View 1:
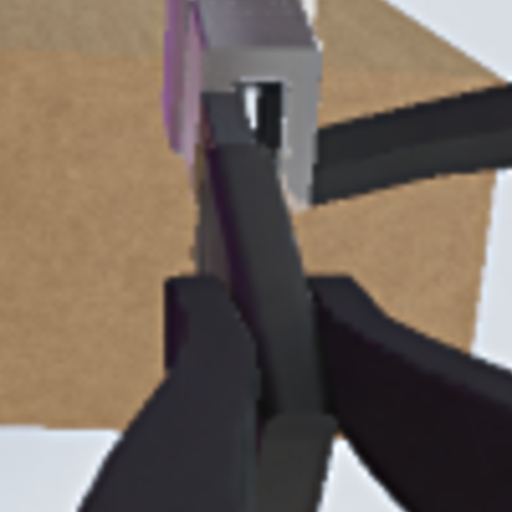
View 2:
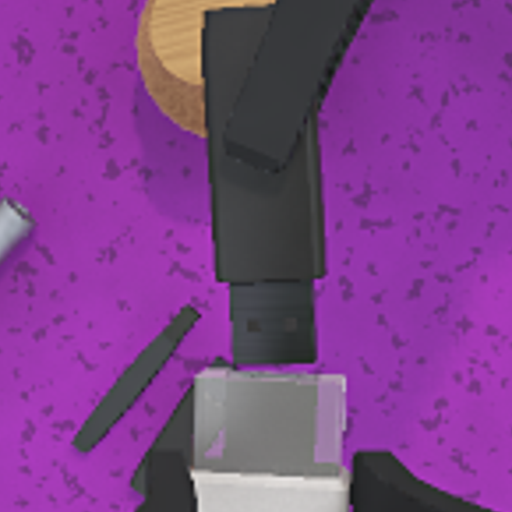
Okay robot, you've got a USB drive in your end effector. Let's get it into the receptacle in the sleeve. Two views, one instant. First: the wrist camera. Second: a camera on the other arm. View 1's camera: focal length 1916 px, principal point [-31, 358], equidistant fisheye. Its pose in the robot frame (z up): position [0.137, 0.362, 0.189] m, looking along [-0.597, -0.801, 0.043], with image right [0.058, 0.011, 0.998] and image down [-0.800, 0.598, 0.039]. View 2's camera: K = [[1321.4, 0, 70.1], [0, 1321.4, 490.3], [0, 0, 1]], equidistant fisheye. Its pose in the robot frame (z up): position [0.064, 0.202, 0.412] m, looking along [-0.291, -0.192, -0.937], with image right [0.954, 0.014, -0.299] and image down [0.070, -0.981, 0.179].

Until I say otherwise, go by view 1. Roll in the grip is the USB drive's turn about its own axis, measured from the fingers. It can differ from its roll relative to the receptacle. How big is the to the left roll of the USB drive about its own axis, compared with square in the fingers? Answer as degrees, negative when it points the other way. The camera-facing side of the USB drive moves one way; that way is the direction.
-2.5
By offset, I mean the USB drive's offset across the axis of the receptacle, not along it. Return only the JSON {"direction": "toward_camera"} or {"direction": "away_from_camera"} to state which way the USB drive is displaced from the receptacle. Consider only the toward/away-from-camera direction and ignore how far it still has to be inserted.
{"direction": "toward_camera"}
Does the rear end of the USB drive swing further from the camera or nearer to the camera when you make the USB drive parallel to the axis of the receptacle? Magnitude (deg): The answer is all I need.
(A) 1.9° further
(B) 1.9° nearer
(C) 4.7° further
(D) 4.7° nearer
D
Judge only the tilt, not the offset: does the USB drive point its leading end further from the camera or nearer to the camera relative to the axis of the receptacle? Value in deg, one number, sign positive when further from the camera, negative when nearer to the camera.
-4.7
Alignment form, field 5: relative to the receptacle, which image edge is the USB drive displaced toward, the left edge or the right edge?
Left edge
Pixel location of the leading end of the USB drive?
[216, 138]
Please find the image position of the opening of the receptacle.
[257, 132]
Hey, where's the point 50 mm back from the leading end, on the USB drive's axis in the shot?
[290, 464]
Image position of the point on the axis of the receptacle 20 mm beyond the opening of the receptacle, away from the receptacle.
[284, 232]
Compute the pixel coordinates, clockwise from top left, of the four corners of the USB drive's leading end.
[201, 91], [243, 92], [230, 183], [190, 182]
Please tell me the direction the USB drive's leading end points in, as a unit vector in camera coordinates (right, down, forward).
[-0.03, -0.66, 0.75]
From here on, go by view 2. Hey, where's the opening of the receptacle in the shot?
[272, 376]
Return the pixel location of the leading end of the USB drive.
[275, 363]
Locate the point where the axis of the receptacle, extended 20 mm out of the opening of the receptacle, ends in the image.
[276, 233]
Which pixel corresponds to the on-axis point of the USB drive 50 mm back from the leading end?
[254, 16]
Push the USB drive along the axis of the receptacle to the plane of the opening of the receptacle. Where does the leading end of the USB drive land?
[275, 373]
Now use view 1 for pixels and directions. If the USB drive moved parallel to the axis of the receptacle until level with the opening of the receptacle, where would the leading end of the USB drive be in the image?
[215, 131]
